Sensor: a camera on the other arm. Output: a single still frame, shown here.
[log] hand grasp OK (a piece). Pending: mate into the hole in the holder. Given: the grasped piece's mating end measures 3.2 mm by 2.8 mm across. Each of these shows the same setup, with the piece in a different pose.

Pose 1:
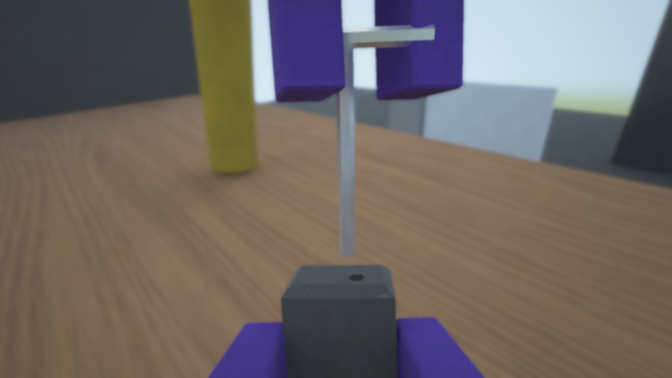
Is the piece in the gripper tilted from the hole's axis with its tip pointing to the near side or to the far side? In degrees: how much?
Far side, 11.3°
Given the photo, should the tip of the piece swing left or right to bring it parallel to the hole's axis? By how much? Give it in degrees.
Right, 1.5°
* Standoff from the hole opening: 5 mm

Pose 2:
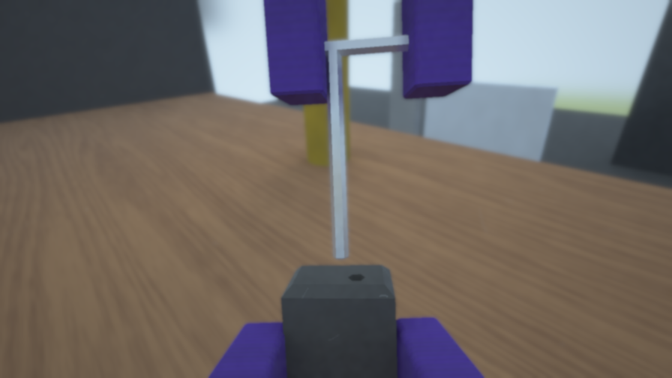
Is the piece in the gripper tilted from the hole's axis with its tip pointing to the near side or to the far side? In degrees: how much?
Near side, 7.9°
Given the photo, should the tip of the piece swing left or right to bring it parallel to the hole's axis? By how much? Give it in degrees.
Right, 0.3°
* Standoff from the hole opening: 6 mm

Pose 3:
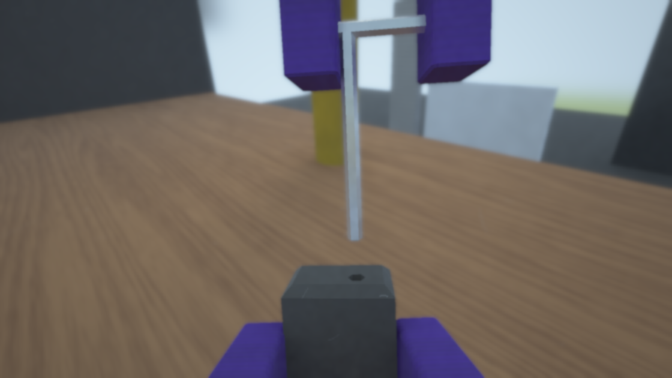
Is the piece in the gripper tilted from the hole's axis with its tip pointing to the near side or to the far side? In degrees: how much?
0.0°
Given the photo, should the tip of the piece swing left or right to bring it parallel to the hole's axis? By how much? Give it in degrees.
0.0°
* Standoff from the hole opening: 9 mm

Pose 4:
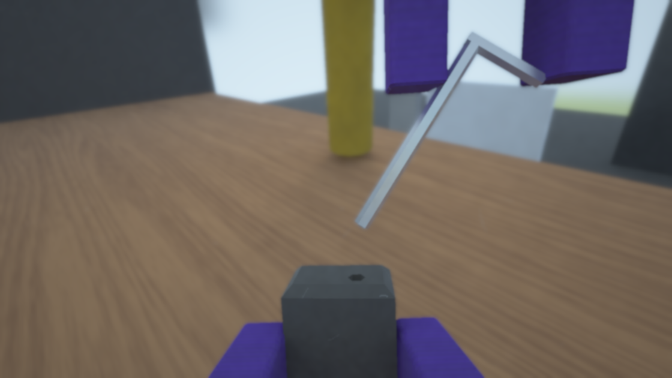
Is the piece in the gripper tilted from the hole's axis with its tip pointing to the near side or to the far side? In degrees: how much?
Near side, 4.7°
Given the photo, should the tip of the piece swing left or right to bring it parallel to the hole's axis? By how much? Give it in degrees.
Right, 33.5°
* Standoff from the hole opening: 12 mm

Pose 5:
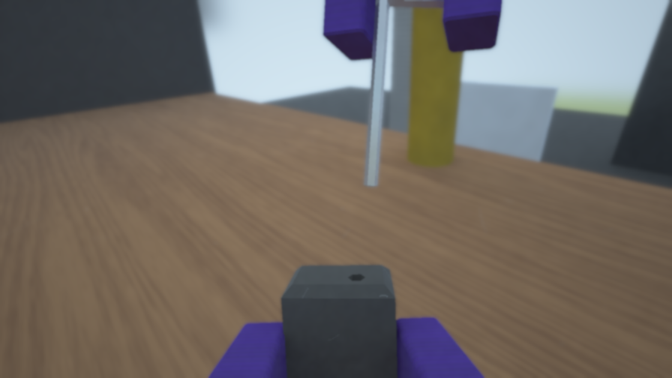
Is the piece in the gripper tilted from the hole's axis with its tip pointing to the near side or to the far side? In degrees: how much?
Near side, 4.6°
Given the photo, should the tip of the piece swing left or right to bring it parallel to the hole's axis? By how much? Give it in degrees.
Right, 5.7°
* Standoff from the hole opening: 19 mm

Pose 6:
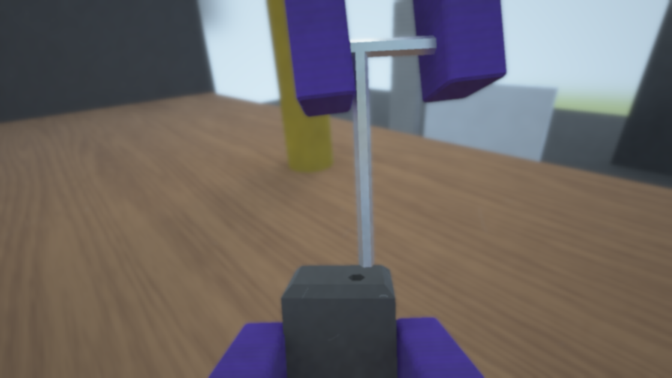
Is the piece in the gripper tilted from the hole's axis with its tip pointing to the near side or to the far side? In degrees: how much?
Far side, 2.7°
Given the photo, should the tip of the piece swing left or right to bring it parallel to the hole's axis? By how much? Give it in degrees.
Left, 0.1°
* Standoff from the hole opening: 4 mm

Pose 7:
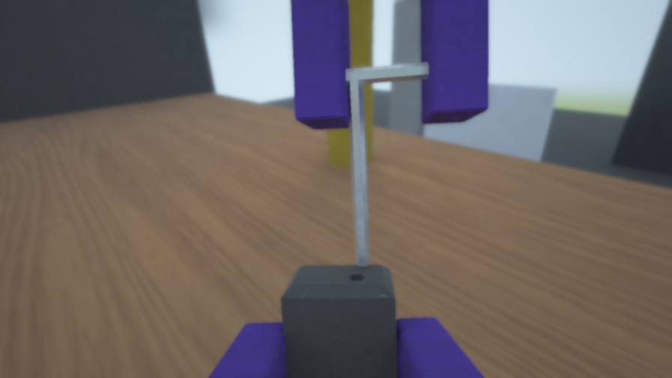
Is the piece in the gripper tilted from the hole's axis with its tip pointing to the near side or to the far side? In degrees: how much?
Far side, 4.5°
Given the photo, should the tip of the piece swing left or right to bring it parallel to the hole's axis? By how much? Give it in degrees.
Left, 0.6°
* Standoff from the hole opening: 0 mm

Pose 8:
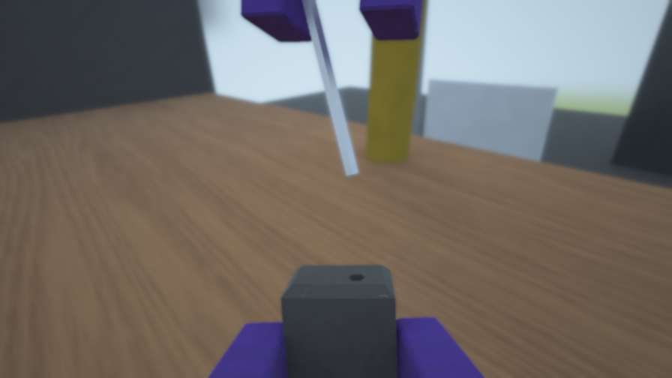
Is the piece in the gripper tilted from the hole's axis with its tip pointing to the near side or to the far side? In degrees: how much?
Near side, 0.2°
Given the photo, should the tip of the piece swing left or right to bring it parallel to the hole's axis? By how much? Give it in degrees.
Left, 11.8°
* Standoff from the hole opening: 22 mm
